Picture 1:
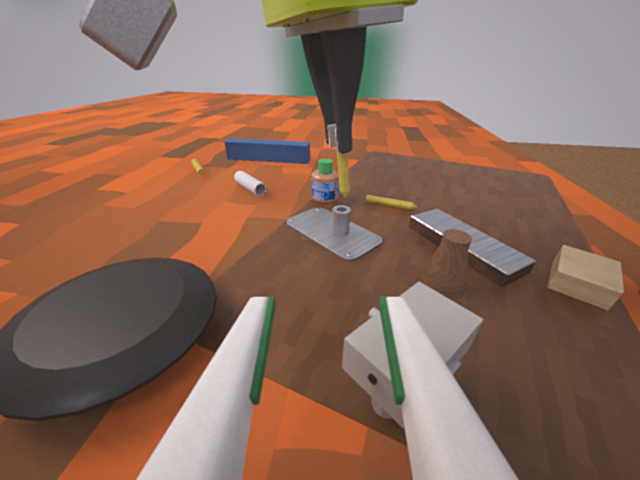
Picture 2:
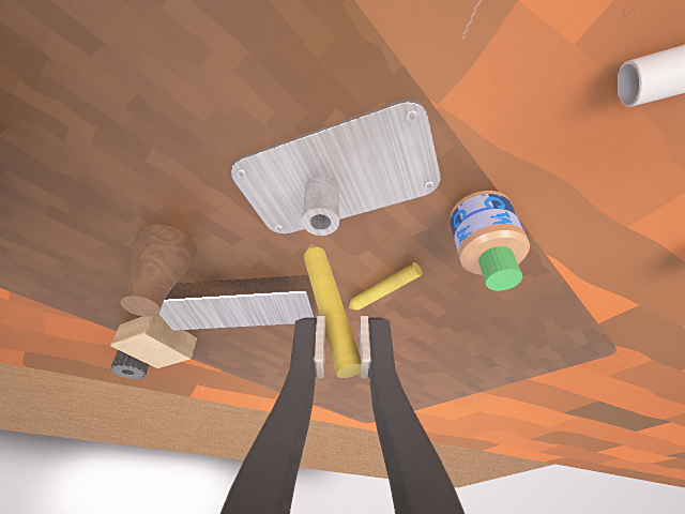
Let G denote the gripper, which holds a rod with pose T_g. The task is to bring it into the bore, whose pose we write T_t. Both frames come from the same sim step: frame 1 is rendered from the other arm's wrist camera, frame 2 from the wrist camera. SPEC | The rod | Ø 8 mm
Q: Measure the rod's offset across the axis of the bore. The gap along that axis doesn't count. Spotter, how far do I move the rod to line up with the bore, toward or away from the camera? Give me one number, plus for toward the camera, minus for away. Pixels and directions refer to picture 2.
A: +2 mm
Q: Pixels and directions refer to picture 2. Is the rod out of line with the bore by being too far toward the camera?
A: No
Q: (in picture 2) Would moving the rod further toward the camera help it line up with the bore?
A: Yes
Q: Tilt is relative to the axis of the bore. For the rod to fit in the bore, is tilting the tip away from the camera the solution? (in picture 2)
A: No
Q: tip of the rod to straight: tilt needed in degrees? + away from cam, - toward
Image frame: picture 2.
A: -2°
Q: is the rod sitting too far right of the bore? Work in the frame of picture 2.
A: no
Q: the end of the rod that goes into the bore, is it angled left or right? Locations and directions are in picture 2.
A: left
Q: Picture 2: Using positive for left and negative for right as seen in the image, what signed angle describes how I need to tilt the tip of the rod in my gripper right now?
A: -15°
